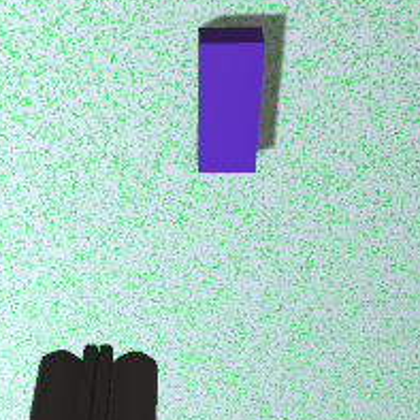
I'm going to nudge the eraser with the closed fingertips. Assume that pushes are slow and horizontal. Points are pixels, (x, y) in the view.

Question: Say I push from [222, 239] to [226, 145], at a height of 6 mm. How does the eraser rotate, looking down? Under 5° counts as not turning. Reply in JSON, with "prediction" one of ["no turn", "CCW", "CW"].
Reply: {"prediction": "no turn"}

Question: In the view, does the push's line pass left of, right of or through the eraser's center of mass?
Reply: Through it

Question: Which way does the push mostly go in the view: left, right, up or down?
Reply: up
